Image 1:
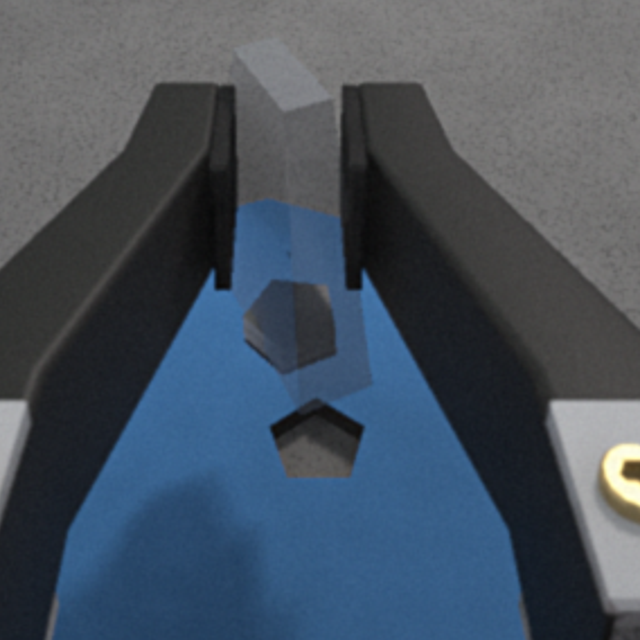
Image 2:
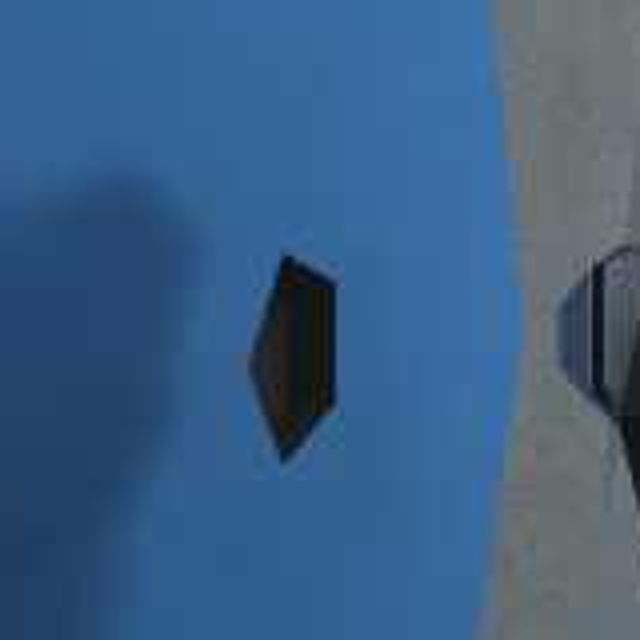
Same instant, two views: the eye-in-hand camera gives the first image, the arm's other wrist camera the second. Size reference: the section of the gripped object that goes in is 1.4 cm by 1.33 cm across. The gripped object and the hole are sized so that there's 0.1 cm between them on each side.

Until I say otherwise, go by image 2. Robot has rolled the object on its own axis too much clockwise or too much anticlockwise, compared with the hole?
anticlockwise
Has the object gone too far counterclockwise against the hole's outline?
Yes
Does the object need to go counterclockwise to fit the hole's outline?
No
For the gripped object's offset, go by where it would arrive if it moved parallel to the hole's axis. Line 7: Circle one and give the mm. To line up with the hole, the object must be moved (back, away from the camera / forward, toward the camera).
Back, away from the camera, 6.1 mm
